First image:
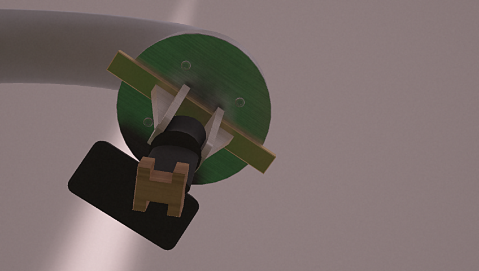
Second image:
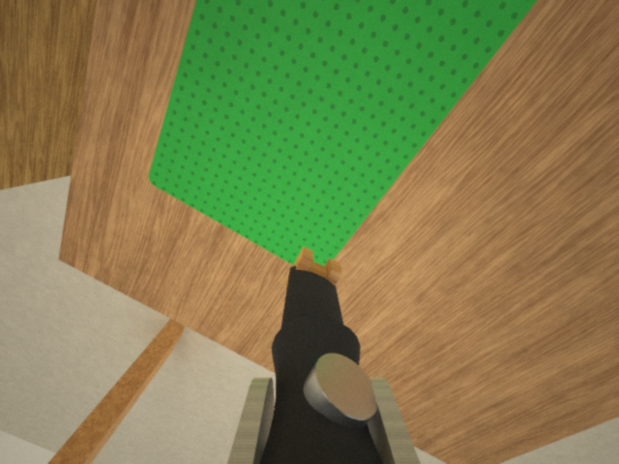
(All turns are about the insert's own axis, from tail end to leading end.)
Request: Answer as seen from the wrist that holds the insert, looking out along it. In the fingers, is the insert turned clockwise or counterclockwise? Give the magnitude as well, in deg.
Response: Clockwise, 25°
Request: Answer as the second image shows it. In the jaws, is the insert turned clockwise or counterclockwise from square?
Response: Clockwise
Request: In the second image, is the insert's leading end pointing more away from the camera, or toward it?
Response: Away
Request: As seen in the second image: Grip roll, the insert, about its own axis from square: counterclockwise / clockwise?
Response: Clockwise
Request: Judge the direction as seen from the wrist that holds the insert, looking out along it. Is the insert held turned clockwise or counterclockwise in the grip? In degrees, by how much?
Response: Clockwise, 25°
